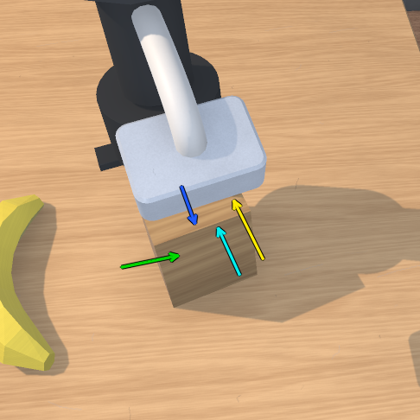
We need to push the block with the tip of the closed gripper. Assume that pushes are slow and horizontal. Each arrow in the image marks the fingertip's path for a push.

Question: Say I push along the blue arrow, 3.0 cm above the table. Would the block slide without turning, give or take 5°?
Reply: Yes
